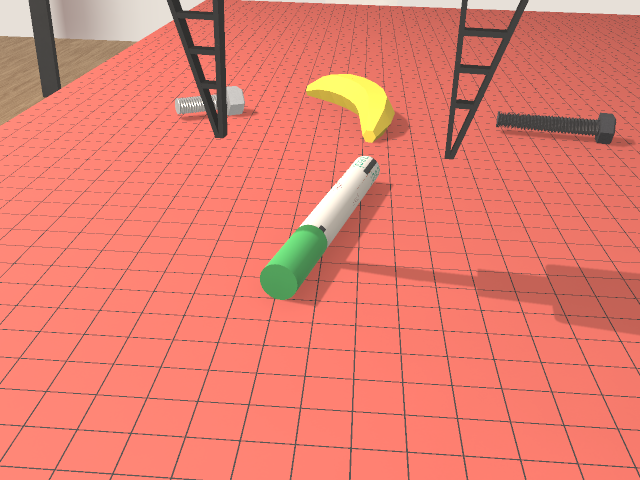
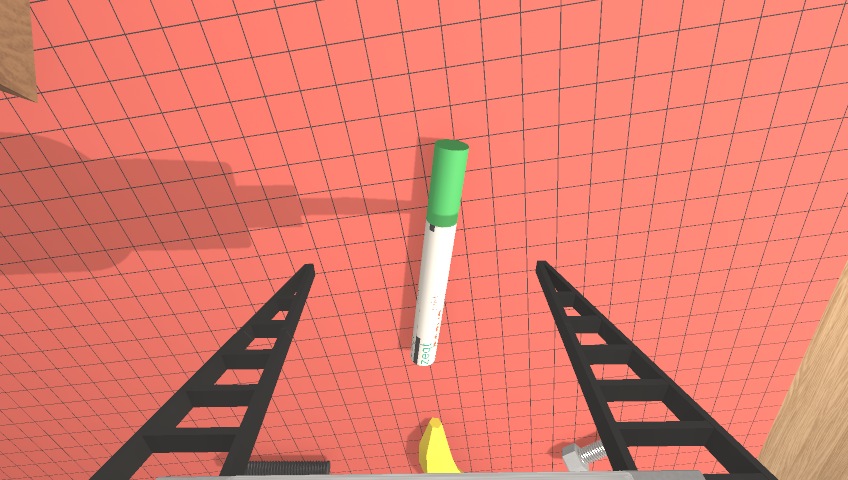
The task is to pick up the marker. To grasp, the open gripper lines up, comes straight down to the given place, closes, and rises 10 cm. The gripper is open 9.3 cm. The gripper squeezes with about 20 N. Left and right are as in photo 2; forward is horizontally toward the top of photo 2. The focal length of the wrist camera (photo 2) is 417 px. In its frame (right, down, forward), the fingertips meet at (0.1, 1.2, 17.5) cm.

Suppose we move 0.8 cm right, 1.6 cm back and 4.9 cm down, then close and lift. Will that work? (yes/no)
yes
